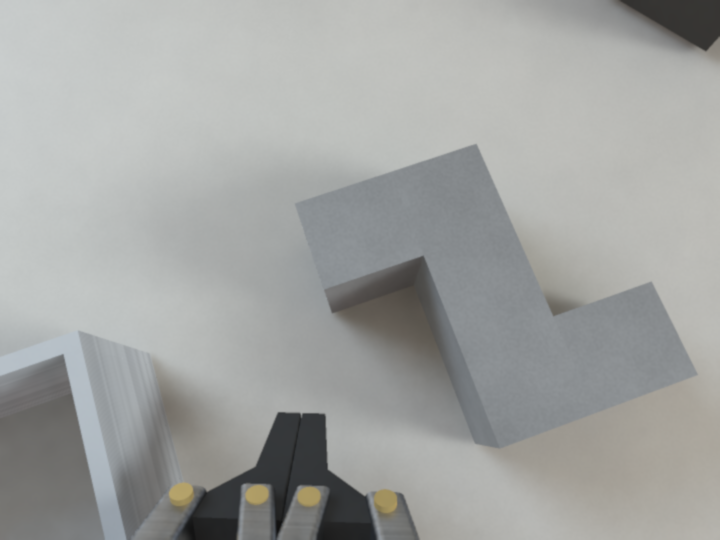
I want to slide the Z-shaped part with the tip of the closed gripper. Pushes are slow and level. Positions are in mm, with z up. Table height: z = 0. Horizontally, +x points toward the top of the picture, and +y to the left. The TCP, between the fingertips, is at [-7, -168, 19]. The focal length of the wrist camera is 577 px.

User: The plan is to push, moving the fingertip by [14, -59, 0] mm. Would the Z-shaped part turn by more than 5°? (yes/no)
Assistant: yes
